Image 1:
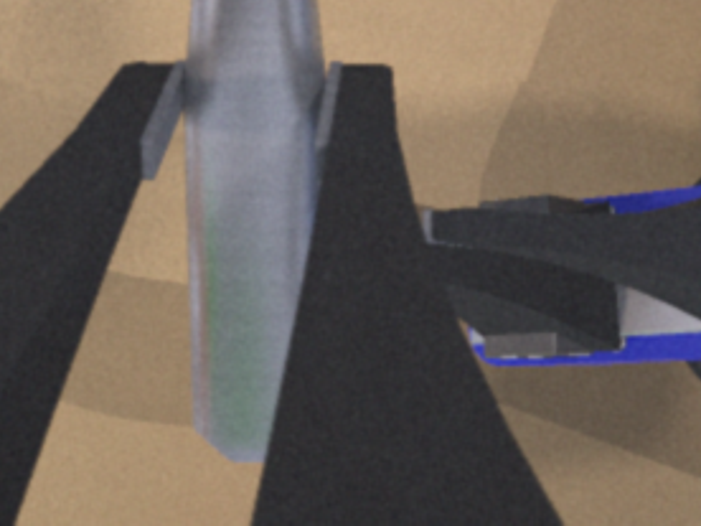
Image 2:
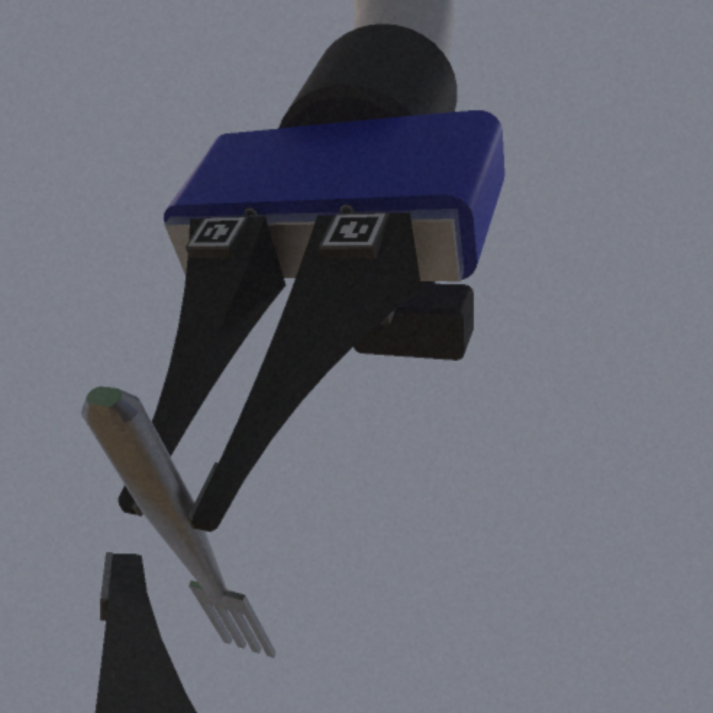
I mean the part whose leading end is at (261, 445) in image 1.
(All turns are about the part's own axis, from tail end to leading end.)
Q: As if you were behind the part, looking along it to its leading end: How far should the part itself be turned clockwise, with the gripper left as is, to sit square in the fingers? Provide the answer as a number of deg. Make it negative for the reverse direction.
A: 0.0
